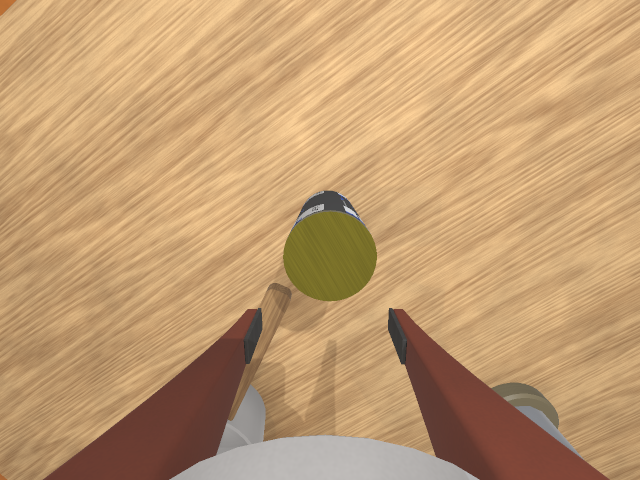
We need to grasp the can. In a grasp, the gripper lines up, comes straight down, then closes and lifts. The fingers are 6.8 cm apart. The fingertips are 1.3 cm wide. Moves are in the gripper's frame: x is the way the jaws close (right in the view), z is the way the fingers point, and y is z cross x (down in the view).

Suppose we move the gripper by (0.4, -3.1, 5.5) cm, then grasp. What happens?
It's held firmly, and lifts cleanly.

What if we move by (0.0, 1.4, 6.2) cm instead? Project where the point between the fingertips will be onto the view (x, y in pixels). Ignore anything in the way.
(324, 293)

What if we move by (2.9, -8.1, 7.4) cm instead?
(366, 163)

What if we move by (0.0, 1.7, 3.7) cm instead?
(324, 314)

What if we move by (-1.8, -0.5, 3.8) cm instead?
(296, 283)

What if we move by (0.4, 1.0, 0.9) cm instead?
(332, 326)

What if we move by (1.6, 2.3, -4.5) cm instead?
(363, 421)

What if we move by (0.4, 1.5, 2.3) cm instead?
(332, 321)

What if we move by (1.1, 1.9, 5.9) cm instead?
(339, 301)
